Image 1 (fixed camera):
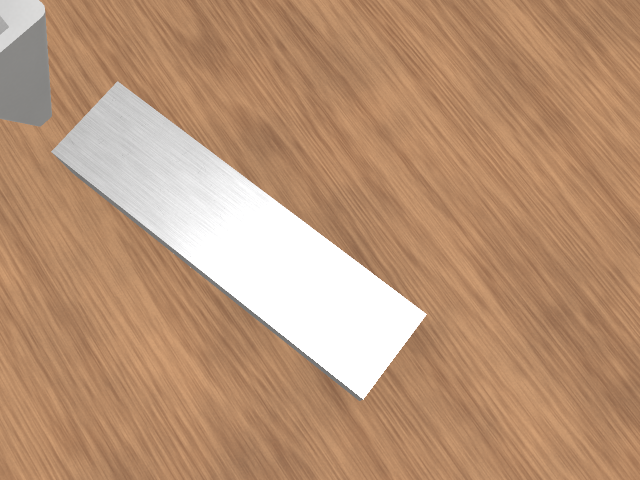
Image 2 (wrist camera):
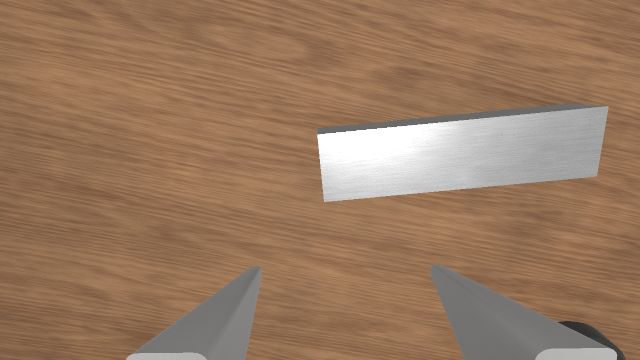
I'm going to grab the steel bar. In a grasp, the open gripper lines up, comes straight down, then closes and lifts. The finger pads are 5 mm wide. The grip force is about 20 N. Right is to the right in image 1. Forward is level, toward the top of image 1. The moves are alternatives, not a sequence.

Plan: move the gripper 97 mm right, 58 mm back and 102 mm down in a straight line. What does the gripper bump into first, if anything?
The steel bar

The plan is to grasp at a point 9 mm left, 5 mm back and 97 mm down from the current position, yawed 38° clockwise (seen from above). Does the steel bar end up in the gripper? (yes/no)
no
